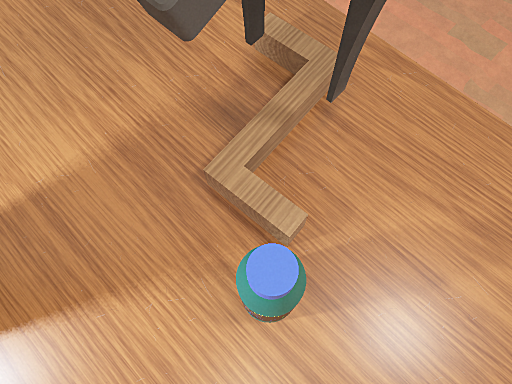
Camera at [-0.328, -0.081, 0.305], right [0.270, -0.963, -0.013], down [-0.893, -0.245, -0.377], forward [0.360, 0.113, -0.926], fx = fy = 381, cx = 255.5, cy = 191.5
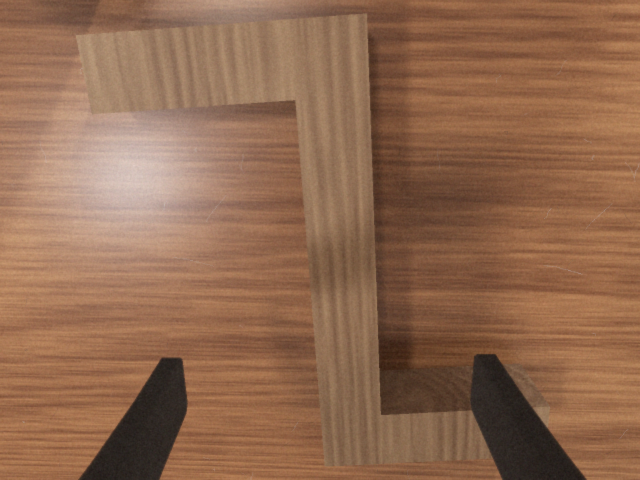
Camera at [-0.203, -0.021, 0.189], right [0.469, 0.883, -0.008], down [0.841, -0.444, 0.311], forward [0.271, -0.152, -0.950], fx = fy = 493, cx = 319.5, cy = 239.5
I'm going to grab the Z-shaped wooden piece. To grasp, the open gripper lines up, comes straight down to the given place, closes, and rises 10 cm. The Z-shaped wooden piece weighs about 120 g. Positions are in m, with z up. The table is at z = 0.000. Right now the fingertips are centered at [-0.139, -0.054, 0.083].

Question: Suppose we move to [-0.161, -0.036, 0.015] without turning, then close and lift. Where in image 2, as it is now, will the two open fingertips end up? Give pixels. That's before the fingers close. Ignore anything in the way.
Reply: [242, 206] and [440, 203]

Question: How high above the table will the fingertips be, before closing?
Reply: 0.015 m

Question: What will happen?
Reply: It's held firmly, and lifts cleanly.
